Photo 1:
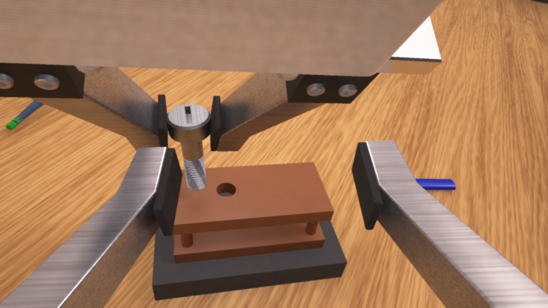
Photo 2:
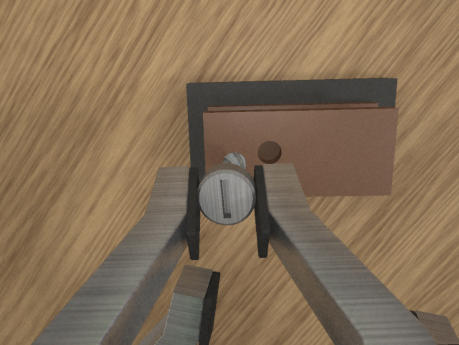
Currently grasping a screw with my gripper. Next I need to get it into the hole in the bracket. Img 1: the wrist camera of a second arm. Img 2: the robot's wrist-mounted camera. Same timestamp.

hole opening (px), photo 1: (226,189)
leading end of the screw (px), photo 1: (196,184)
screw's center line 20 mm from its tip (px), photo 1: (192,147)
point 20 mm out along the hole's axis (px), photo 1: (227,154)
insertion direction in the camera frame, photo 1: [-0.09, 0.77, 0.63]
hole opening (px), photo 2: (269,152)
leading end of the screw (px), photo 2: (234,162)
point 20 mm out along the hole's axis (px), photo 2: (274,166)
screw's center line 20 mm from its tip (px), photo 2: (230,181)
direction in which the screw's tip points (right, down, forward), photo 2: [0.08, -0.29, 0.96]
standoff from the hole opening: 6 mm
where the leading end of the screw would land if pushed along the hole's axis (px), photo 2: (234,158)
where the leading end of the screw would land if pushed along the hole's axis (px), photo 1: (197,195)
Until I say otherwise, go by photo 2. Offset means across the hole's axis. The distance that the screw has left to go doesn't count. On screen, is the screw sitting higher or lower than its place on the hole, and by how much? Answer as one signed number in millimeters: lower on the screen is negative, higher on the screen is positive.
-2 mm
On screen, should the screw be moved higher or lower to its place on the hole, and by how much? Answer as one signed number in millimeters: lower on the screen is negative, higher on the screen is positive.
+2 mm
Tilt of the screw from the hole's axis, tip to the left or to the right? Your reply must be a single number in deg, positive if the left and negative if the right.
-3
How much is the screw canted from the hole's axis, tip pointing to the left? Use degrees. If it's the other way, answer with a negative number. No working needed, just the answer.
-3
